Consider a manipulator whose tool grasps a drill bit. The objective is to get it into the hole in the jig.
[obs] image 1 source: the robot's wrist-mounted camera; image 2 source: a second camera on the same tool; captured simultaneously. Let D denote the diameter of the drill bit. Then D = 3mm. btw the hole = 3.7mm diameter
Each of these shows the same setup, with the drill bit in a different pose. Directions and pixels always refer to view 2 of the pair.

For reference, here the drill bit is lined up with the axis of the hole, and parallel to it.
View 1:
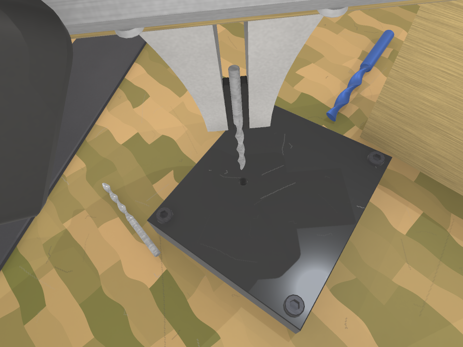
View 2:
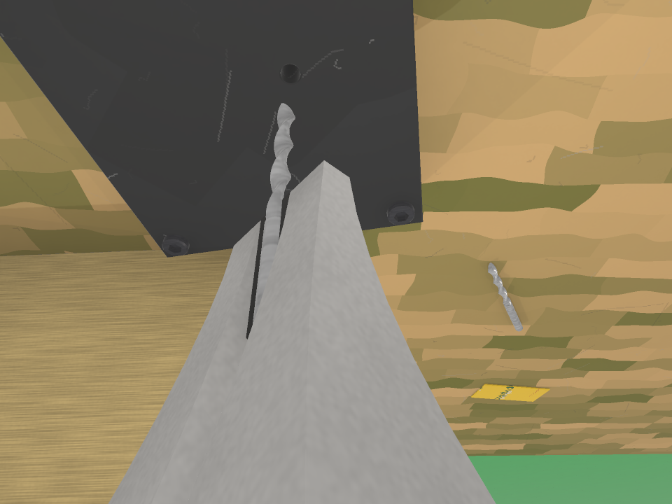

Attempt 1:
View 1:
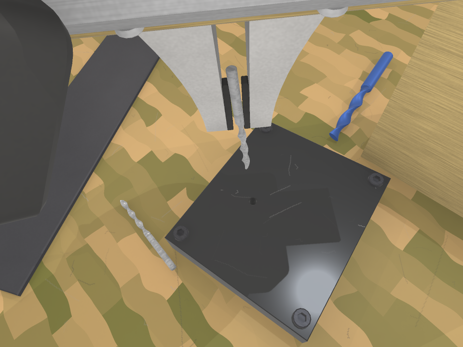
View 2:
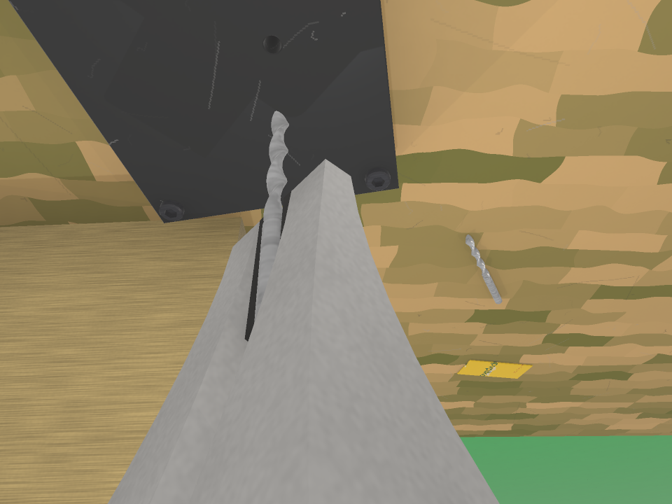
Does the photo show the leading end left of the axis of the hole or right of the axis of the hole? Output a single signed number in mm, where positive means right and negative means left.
+3

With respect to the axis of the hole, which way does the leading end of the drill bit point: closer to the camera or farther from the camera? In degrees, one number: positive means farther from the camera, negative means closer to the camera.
+3

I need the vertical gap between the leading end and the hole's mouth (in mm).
26 mm

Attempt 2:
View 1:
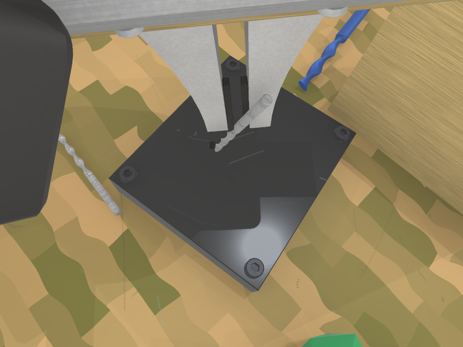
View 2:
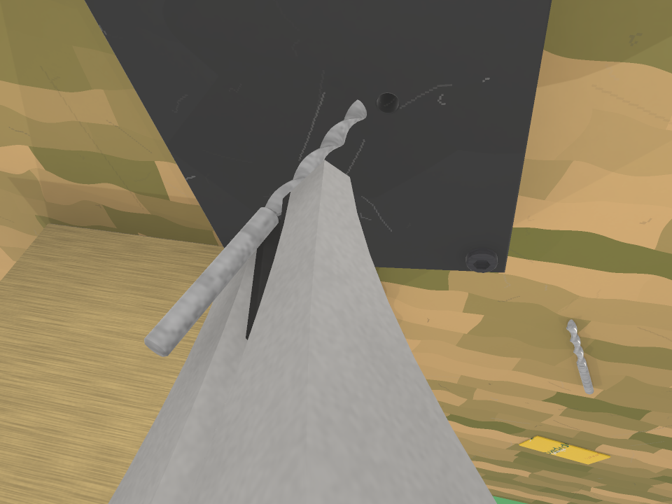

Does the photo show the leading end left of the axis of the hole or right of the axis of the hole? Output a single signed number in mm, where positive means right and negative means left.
-4

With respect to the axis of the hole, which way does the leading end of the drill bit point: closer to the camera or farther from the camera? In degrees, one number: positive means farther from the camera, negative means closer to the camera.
-4

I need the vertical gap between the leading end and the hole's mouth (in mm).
4 mm
